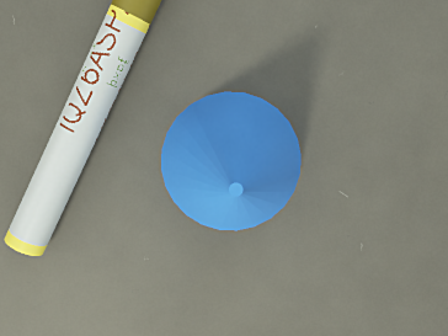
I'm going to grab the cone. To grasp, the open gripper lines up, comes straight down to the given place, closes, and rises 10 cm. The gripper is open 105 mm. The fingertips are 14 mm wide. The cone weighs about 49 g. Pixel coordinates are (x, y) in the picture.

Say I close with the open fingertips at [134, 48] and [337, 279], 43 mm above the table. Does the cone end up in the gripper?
Yes
